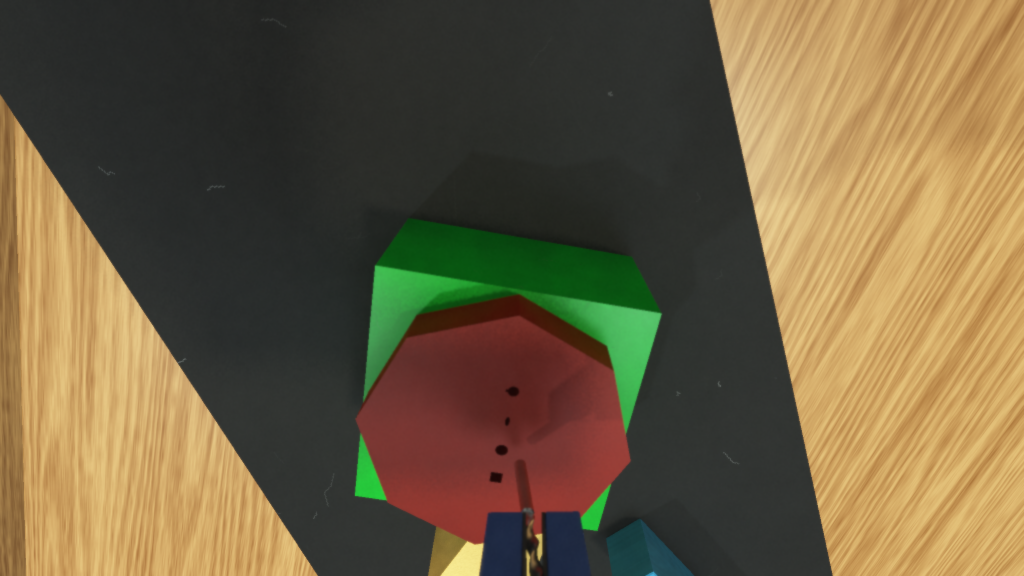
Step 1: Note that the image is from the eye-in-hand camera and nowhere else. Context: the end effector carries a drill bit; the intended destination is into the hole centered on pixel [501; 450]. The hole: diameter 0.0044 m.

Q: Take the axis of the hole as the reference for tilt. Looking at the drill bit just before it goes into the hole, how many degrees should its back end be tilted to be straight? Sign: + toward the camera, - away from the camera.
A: -3°

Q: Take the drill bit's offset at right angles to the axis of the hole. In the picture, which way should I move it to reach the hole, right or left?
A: left

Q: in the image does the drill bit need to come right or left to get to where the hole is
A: left

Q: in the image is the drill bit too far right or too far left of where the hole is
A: too far right

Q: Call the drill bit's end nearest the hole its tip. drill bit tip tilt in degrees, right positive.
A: -6

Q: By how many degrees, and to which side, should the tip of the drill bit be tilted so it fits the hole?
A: 6° to the right

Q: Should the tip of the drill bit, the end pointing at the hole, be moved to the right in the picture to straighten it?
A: Yes

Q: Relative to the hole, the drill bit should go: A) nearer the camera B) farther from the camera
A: B

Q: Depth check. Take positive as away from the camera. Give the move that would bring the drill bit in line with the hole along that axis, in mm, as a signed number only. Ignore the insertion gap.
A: +0.9

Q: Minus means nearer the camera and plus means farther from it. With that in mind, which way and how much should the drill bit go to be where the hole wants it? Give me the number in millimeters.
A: +0.9 mm
